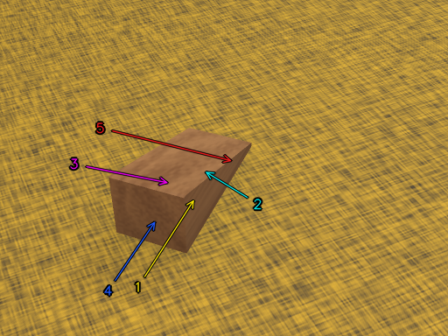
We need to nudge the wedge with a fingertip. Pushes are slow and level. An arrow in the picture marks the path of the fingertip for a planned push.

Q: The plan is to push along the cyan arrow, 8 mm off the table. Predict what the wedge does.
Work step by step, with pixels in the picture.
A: The push goes from [247, 197] to [206, 172].
In the picture, it goes mostly left.
The center of mass is at [177, 183]. Projected to the push's height, it's at [177, 191].
The push's line passes above the center of mass.
Pushing left, above the center of mass, turns it counterclockwise.
Answer: It slides, and turns counterclockwise by about 30° (seen from above).
